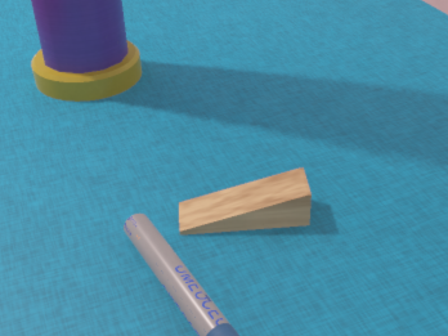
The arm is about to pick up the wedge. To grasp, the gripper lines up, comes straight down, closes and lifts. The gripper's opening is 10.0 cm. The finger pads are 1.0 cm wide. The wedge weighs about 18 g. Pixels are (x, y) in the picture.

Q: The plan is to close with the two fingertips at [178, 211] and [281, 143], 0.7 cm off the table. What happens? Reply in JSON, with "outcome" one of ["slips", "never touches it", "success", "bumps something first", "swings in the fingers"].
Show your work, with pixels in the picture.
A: Way in: clear.
The fingers overlap it by 0.2 cm from their tips.
They meet a corner or a slope.
That's too steep for friction to hold.
Answer: {"outcome": "slips"}
